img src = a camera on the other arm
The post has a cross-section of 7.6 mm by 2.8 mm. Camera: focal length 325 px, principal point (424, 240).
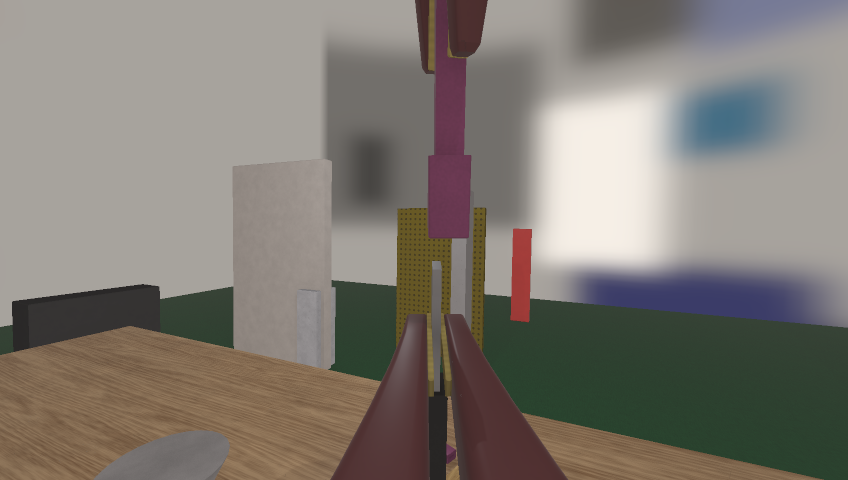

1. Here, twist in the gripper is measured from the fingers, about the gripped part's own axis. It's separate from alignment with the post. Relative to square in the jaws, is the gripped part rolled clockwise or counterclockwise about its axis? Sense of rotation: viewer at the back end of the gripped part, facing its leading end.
Clockwise
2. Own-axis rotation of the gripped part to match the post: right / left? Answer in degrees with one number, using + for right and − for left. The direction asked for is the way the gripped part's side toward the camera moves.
0
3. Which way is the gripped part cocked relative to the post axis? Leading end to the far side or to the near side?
Near side
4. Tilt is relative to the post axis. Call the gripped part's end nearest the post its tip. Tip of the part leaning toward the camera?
Yes
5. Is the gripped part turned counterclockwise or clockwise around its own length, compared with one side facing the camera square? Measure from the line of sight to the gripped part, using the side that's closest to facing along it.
Counterclockwise
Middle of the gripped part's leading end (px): (446, 232)
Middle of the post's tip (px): (436, 264)
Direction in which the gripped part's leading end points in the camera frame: [0.00, 0.98, 0.21]
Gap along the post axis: 10.2 mm
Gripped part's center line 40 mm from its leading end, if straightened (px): (449, 88)
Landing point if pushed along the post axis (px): (446, 264)
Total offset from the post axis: 3.0 mm
